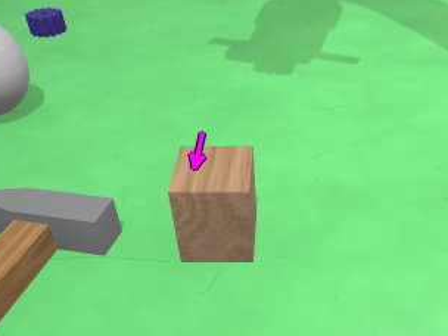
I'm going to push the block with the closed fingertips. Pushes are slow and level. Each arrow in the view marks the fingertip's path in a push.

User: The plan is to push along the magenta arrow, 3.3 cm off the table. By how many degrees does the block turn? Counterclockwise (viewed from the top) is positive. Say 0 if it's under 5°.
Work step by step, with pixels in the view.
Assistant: The push goes from (202, 133) to (194, 167).
In the view, it goes mostly down.
The center of mass is at (216, 204). Projected to the push's height, it's at (214, 185).
The push's line passes left of the center of mass.
Pushing down, left of the center of mass, turns it counterclockwise.
Answer: 6
